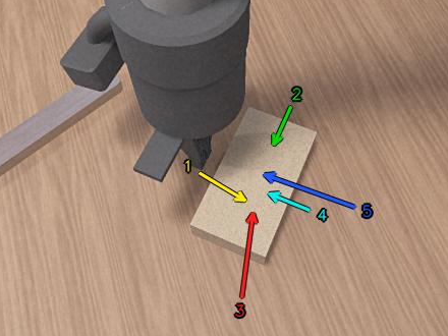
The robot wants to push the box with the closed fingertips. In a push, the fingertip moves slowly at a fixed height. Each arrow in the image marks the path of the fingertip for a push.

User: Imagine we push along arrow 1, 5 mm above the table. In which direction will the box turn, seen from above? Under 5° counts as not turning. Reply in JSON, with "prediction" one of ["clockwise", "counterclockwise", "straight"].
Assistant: {"prediction": "counterclockwise"}
